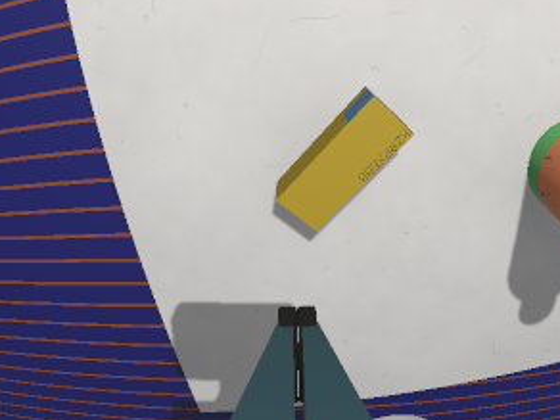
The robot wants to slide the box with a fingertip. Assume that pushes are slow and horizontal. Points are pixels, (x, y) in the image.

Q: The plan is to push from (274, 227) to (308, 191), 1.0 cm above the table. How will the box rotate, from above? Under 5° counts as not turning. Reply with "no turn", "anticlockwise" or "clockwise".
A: no turn
